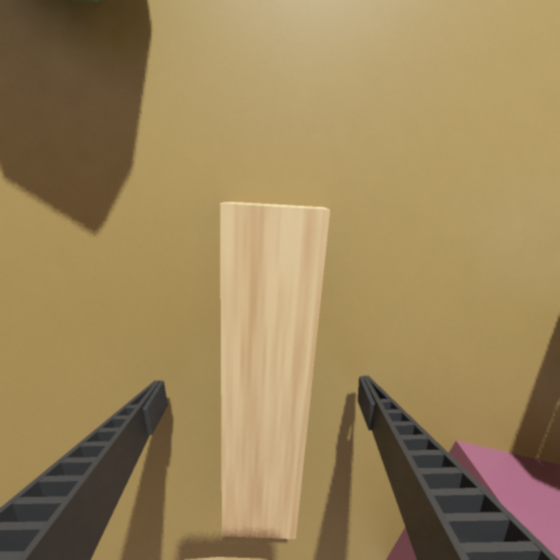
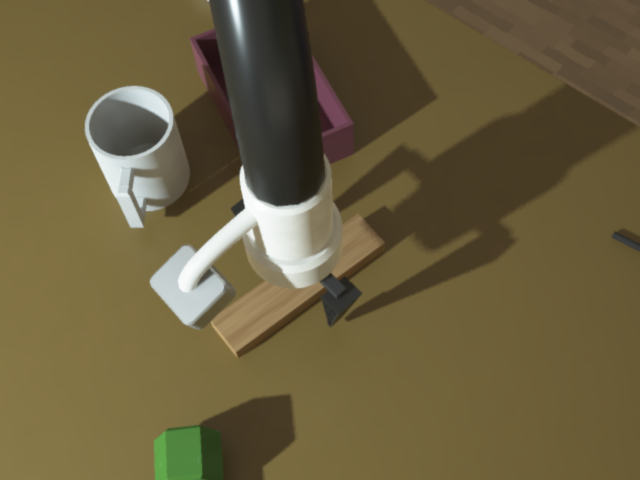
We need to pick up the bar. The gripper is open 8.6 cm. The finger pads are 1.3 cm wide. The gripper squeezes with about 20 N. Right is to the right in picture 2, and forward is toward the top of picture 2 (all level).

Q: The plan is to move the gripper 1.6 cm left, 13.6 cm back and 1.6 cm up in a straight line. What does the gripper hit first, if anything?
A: The bar
